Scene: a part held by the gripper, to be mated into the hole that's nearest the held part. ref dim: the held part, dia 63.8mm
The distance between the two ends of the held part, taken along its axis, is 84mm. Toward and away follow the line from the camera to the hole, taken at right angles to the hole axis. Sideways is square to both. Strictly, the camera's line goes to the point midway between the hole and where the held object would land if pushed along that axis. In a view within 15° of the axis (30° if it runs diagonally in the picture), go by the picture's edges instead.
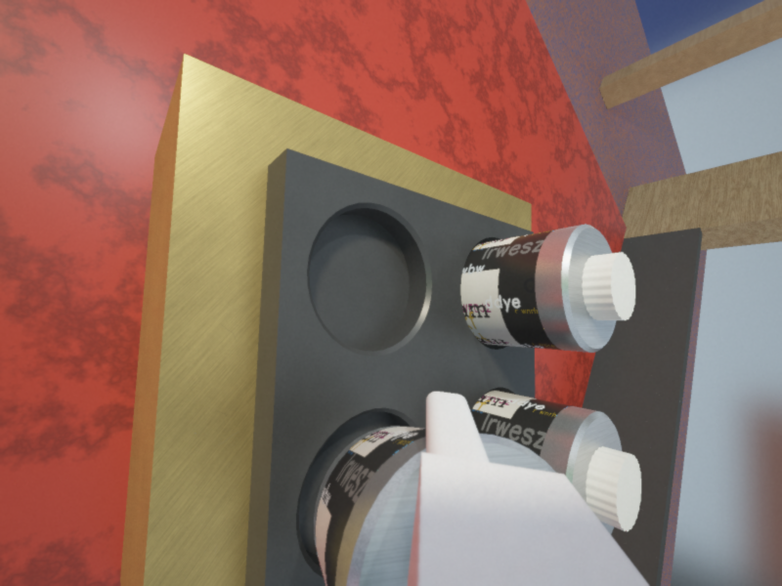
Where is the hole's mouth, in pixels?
(372, 490)
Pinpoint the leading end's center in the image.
(393, 510)
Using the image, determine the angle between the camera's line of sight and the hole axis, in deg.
43
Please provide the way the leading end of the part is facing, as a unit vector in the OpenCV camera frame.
[-0.29, 0.32, 0.90]
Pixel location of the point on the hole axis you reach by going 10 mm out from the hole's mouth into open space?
(386, 500)
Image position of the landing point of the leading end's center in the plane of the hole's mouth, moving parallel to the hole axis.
(373, 496)
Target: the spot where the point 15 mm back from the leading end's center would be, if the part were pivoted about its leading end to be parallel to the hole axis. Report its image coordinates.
(419, 528)
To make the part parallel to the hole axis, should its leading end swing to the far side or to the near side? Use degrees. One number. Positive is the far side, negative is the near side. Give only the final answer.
-26
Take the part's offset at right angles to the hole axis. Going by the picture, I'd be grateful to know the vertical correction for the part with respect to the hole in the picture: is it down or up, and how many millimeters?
Up, 1.6 mm
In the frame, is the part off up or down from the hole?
down
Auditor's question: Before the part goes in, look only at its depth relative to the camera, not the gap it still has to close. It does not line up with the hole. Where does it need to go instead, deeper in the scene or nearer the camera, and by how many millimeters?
Nearer the camera, 2.2 mm
